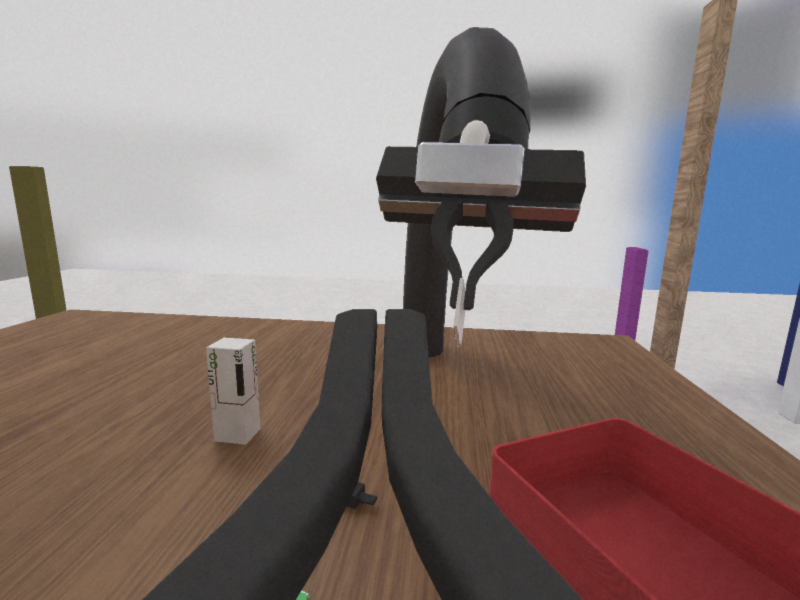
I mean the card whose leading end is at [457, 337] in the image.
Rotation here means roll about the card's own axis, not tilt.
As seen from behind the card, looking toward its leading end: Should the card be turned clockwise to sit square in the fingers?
no
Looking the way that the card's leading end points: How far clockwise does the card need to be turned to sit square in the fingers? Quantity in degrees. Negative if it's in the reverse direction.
-5
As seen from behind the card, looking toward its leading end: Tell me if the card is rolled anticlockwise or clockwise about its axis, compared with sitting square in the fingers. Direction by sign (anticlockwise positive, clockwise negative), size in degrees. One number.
-5
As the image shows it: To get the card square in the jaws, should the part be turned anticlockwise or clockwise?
clockwise
